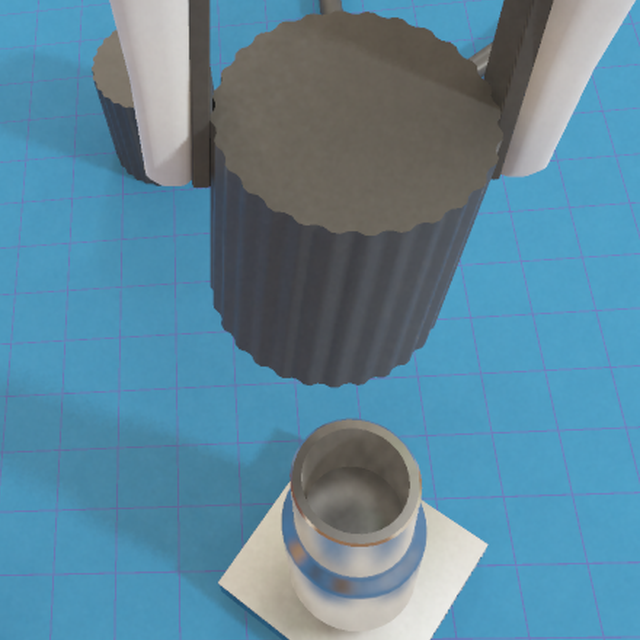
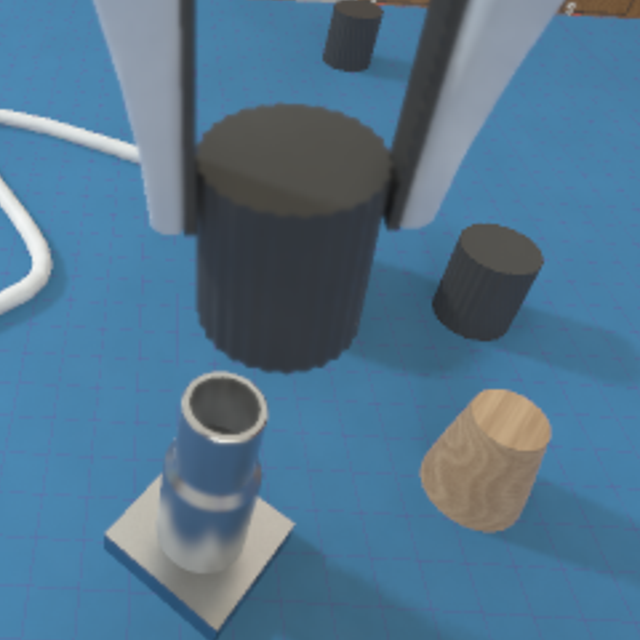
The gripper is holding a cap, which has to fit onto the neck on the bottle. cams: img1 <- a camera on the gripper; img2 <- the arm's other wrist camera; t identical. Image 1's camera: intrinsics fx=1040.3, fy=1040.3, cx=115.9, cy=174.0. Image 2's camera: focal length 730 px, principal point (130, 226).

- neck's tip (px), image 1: (355, 479)
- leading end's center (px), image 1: (323, 282)
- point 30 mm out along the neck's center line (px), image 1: (359, 388)
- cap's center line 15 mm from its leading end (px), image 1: (338, 198)
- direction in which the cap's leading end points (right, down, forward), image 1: [0.07, 0.58, 0.81]
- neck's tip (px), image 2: (225, 404)
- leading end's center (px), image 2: (276, 309)
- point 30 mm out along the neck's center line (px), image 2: (248, 286)
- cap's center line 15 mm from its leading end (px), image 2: (284, 230)
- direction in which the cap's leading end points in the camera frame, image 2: [0.07, 0.75, 0.66]
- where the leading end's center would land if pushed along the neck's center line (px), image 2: (243, 451)
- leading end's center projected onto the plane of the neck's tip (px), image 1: (326, 406)

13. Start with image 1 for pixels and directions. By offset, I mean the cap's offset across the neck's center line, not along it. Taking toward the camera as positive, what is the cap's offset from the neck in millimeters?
-9 mm

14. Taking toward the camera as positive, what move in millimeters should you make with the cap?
9 mm

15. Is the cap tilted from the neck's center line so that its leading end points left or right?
left

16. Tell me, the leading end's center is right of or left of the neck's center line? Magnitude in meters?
0.004 m left

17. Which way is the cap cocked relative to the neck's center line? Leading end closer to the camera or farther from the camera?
closer

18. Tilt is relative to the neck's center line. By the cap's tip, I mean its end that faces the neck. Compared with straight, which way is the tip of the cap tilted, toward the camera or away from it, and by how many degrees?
Toward the camera, 3°
